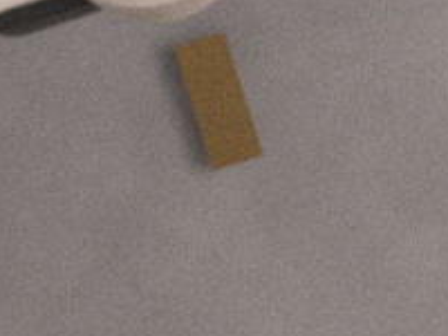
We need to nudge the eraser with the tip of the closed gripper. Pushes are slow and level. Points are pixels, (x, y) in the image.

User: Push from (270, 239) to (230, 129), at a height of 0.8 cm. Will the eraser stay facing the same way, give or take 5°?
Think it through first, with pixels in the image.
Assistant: In the image, it goes mostly up.
The center of mass is at (219, 101).
The push's line passes through the center of mass.
Pushing up, through the center of mass, slides it with almost no turn.
Answer: Yes
